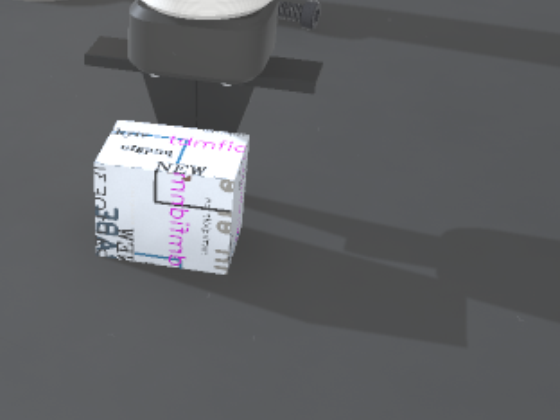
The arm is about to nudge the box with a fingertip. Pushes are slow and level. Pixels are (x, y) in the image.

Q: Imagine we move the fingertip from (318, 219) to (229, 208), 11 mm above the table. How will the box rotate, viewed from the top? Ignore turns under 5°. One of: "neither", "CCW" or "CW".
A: CCW
